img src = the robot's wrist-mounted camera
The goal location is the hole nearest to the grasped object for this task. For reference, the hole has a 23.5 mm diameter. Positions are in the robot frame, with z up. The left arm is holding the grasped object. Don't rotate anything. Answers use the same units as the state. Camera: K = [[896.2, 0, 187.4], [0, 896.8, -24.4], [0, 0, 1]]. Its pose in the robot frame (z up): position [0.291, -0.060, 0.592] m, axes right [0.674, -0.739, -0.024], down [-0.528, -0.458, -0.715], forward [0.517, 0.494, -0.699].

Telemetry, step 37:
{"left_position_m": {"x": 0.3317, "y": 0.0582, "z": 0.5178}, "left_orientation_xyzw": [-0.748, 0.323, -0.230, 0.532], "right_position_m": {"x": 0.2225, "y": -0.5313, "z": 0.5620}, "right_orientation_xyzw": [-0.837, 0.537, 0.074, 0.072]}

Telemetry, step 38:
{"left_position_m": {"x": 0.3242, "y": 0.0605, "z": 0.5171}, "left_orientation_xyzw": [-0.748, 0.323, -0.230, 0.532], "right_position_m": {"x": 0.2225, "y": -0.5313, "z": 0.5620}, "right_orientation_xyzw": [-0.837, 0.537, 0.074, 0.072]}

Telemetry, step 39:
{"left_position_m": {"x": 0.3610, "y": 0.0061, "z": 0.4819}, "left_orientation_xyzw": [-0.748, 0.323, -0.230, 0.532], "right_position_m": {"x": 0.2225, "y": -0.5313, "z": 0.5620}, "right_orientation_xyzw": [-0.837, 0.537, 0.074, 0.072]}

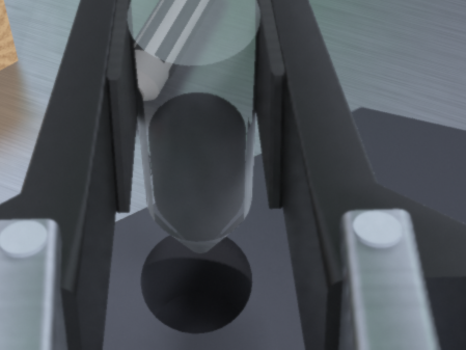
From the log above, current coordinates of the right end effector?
{"x": 0.2225, "y": -0.5313, "z": 0.5620}
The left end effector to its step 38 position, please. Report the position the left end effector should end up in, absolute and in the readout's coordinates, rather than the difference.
{"x": 0.3242, "y": 0.0605, "z": 0.5171}
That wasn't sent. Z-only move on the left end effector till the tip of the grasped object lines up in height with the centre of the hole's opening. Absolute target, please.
{"x": 0.3610, "y": 0.0061, "z": 0.4682}
